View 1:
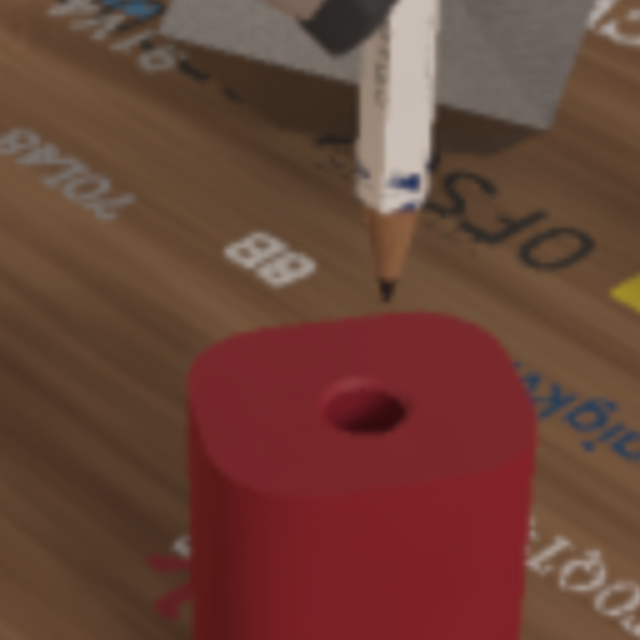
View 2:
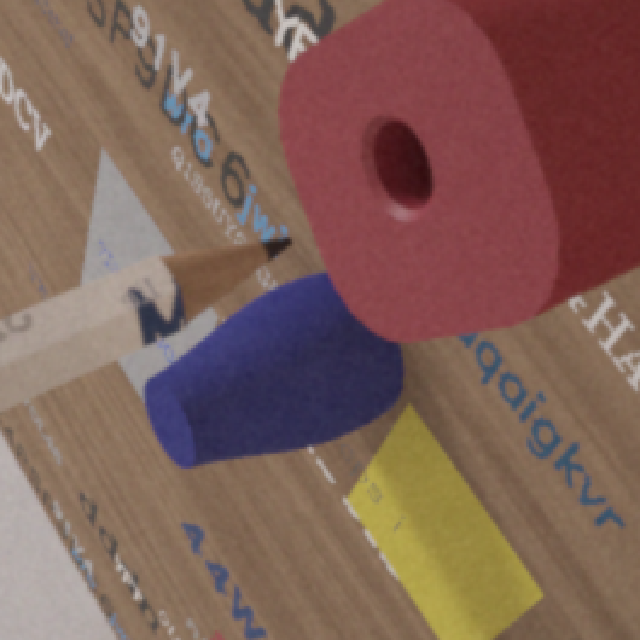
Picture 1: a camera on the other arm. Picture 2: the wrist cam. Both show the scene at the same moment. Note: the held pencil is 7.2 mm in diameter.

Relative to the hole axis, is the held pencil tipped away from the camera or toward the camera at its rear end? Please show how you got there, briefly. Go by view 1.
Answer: If it were straight, the held pencil would be seen about 55° from end-on
It's seen about 57° from end-on
Its rear end leans 57 - 55 = 2° away from the camera, so its leading end points toward the camera
=> away
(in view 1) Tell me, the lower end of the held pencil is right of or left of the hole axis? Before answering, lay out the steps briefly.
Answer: Leading end at (386, 300), hole at (365, 405)
Gap along the axis ≈ 11.0 mm
Pushed straight in, it lands at (383, 386)
Its miss has a component of 17.6 px right
Scale that way ≈ 9.75 px/mm
Offset = 17.6 / 9.75 = 1.8 mm
=> right
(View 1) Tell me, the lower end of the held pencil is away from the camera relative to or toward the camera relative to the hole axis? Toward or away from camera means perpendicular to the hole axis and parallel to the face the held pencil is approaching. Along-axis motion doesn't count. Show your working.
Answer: View 1: leading end at (386, 300), hole at (365, 405)
View 2: leading end at (290, 240), hole at (395, 168)
Let g be the gap along the axis, d the offset away from view 1's camera, and s the offset to the right in view 1
s ≈ 1.8 mm
In view 1 it looks 10.7 mm out along the axis: 0.79 g + 0.61 d = 10.7
In view 2 it looks 2.8 mm across the axis (down is positive): 0.97 d - 0.24 s = 2.8
Solving: g = 11.0 mm, d = 3.3 mm
=> away
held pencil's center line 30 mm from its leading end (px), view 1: (399, 36)
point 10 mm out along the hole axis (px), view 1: (367, 326)
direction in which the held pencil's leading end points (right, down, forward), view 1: [-0.03, 0.89, 0.46]
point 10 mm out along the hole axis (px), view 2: (303, 200)
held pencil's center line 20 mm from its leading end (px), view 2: (80, 330)
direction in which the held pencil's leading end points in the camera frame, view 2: [0.84, -0.40, 0.37]
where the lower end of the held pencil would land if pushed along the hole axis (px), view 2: (390, 203)
